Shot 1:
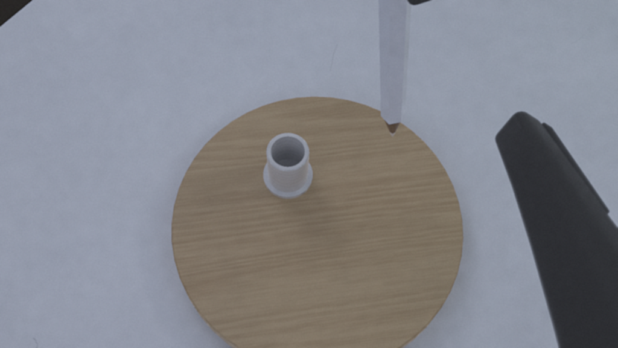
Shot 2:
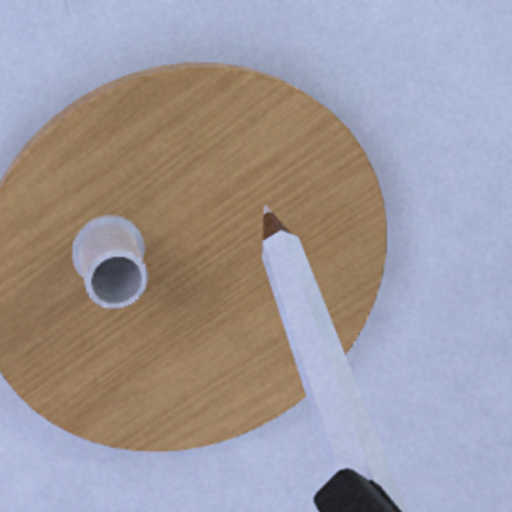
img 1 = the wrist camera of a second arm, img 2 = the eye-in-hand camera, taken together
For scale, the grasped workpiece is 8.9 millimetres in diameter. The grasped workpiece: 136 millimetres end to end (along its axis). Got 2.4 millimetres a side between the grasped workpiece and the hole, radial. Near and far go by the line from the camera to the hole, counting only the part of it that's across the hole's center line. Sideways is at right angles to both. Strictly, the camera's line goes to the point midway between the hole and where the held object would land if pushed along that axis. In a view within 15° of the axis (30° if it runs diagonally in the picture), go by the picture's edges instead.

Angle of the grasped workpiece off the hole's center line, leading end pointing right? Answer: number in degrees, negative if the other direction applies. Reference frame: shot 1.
+6
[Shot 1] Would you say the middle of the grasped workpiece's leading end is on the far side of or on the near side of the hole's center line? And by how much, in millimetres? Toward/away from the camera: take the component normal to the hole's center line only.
far side, 8 mm
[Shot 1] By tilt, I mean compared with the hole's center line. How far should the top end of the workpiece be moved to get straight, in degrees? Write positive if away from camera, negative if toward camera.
+6°
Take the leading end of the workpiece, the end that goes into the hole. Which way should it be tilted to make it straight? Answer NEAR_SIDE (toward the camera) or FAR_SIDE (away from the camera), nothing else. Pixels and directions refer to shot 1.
NEAR_SIDE
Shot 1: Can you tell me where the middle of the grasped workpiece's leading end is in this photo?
[392, 135]
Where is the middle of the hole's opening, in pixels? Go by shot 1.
[287, 151]
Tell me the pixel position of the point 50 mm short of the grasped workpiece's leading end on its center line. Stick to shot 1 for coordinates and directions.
[393, 75]
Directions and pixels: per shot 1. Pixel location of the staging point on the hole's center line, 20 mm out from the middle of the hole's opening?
[287, 127]
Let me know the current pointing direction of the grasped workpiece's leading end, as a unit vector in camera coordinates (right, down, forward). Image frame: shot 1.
[0.11, 0.33, 0.94]
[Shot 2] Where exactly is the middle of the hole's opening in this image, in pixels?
[116, 280]
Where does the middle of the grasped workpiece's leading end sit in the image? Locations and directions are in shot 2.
[265, 207]
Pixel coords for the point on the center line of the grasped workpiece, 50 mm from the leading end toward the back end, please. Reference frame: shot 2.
[305, 318]
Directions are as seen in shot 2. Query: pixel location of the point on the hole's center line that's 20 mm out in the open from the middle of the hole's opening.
[125, 310]
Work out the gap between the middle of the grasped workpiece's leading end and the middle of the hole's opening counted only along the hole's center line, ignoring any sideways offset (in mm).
10 mm
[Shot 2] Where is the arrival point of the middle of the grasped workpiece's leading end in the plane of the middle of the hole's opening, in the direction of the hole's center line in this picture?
[255, 195]
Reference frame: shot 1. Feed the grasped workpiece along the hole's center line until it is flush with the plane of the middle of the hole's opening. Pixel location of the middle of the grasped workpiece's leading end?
[389, 146]
